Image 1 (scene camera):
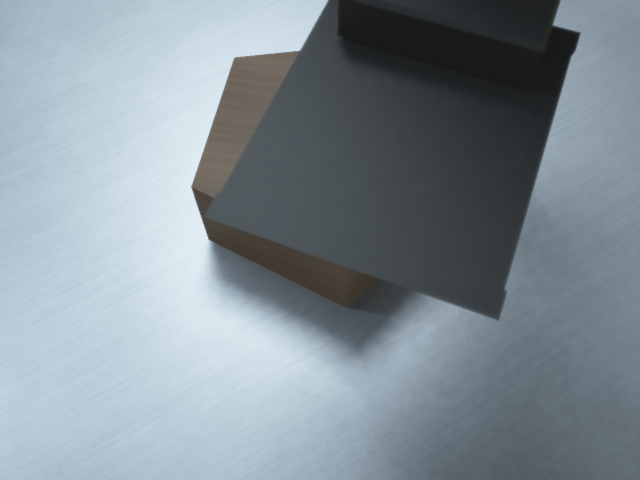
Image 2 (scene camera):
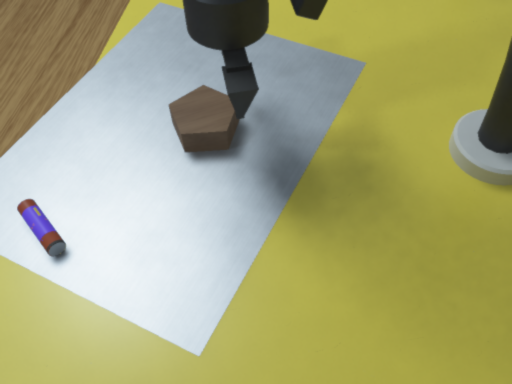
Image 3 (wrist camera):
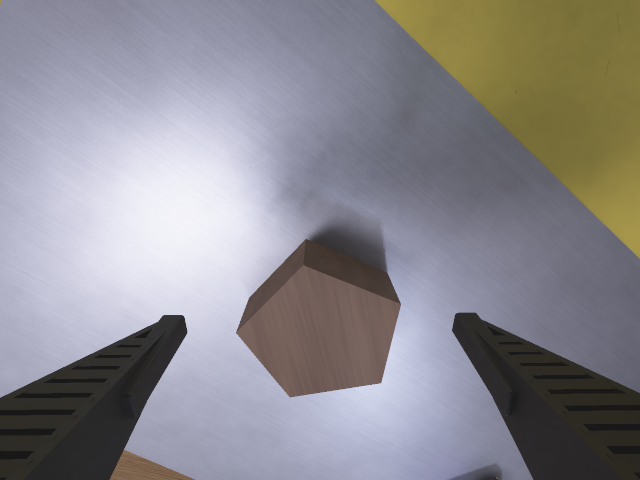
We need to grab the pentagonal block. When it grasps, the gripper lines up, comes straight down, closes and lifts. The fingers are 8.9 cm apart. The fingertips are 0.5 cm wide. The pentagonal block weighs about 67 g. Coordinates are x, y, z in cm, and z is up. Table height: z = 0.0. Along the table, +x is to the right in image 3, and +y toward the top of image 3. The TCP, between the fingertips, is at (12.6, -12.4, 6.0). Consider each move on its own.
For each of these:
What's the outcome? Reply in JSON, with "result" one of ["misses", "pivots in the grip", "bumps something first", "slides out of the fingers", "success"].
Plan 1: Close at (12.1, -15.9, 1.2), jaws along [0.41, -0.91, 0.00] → {"result": "success"}
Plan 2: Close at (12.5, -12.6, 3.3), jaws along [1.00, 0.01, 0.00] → {"result": "misses"}
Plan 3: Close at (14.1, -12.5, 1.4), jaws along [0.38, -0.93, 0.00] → {"result": "bumps something first"}
